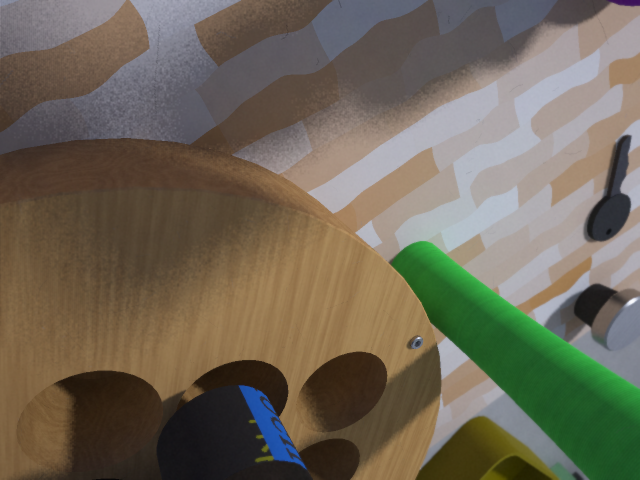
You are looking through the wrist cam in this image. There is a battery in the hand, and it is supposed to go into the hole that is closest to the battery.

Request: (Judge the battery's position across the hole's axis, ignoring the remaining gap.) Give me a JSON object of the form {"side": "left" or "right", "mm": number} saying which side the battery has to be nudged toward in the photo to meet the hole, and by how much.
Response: {"side": "right", "mm": 6}

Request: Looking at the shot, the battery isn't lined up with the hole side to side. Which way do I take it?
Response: Right

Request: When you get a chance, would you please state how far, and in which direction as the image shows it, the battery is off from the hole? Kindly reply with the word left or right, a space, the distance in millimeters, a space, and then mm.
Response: left 6 mm

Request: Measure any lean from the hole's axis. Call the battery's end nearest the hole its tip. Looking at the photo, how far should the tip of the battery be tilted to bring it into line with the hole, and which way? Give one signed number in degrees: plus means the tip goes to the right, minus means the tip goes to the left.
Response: 4°

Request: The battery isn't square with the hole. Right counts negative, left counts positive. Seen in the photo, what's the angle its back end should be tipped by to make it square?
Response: 4°

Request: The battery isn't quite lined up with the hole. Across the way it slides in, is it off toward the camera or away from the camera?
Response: away
